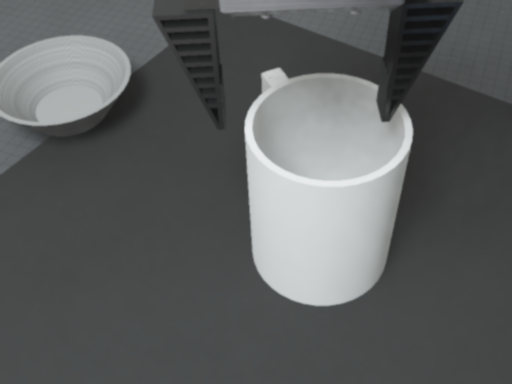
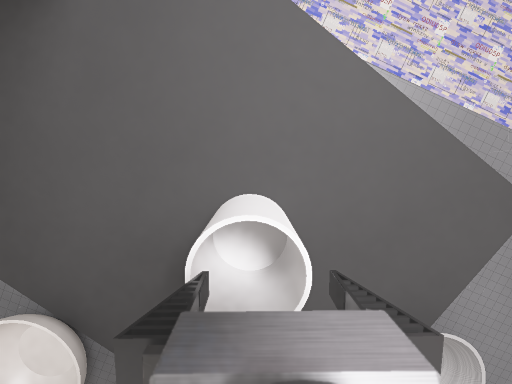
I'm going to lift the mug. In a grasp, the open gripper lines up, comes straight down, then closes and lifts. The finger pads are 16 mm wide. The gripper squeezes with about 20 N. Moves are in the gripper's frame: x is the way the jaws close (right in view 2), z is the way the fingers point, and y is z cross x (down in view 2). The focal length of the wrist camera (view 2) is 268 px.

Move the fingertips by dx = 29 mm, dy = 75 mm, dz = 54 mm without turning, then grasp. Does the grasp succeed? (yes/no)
no

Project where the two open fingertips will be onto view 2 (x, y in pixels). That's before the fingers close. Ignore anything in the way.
[255, 336] and [342, 336]

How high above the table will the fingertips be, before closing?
56 mm
